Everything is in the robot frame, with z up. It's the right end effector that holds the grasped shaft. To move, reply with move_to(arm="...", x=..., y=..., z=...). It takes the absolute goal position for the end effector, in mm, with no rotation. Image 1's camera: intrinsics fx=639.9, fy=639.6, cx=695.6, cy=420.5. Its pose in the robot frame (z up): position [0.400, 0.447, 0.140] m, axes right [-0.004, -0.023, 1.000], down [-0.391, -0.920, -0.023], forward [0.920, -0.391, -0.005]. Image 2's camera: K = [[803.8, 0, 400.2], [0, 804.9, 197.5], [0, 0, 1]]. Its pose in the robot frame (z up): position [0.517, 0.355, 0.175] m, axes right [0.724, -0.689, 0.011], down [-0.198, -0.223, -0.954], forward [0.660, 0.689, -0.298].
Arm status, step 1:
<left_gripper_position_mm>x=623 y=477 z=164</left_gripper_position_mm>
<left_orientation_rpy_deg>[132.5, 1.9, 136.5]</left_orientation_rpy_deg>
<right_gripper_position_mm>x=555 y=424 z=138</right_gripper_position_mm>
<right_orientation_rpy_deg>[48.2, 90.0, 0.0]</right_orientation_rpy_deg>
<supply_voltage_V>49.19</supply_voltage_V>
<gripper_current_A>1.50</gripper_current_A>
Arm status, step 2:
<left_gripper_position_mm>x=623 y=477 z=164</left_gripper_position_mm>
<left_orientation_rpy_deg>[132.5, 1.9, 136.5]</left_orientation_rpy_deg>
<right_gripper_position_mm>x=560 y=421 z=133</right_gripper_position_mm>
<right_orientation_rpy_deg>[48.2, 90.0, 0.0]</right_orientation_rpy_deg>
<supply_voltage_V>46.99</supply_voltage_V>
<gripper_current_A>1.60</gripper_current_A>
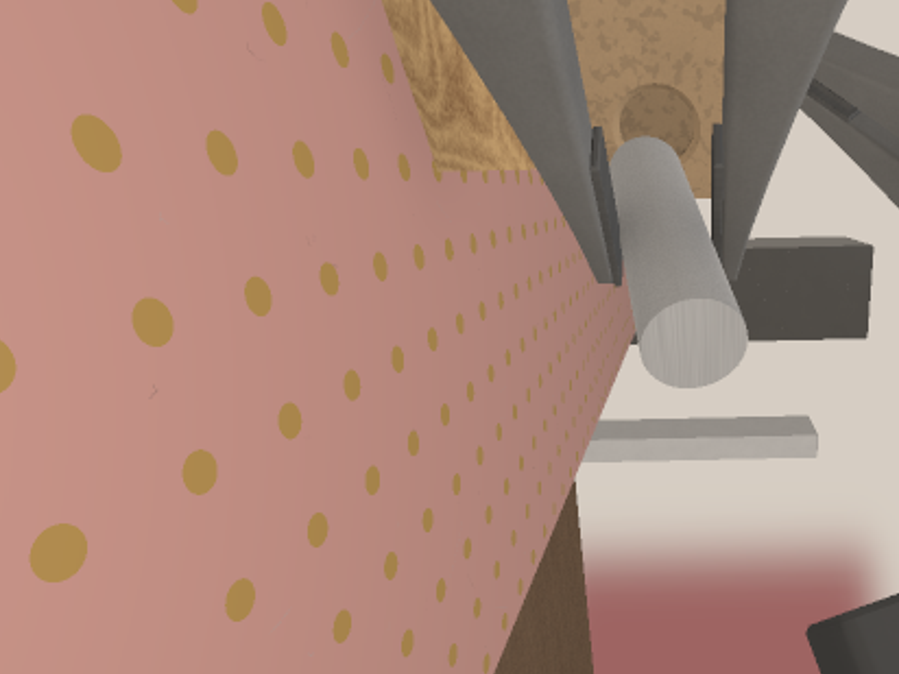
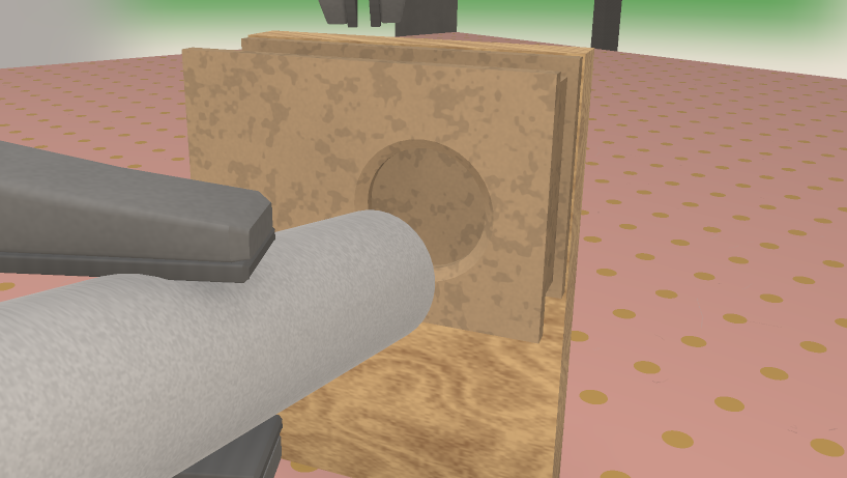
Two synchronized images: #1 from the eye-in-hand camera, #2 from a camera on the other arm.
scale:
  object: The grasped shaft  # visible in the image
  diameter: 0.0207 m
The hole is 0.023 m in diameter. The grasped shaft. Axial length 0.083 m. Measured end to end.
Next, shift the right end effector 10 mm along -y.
move_to(arm="right", x=560, y=411, z=133)
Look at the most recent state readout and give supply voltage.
46.99 V
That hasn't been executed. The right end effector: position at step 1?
x=555 y=424 z=138
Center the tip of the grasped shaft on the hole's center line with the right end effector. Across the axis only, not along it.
move_to(arm="right", x=559, y=422, z=136)
